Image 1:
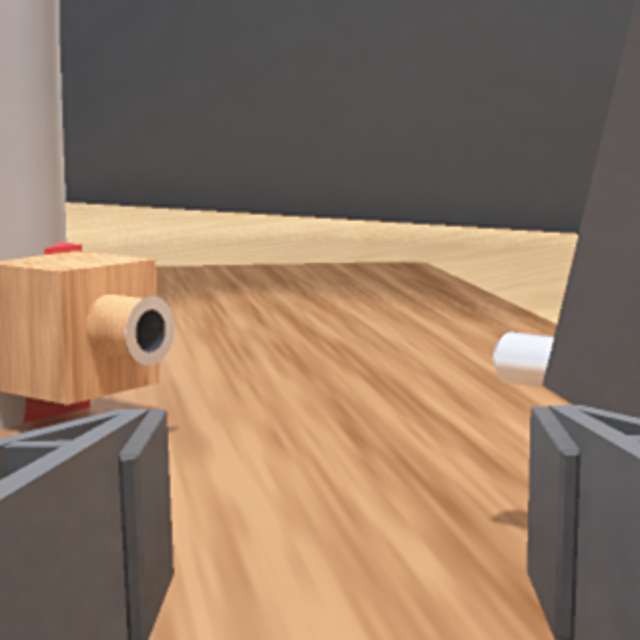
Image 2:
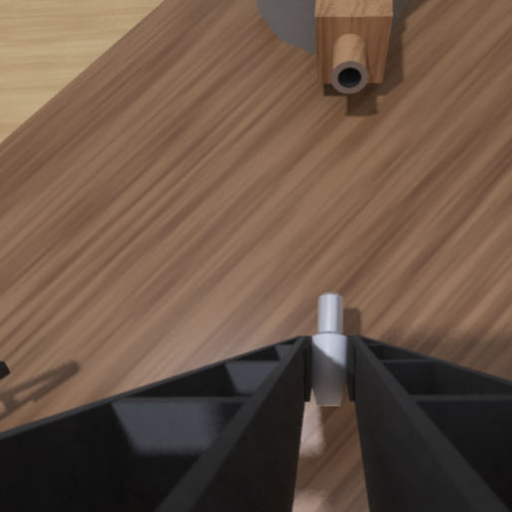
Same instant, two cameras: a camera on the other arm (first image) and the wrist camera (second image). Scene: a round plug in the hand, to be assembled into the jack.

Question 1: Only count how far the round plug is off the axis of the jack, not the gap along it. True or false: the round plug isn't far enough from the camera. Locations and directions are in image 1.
True
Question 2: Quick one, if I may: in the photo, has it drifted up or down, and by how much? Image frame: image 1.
Up, 4 mm
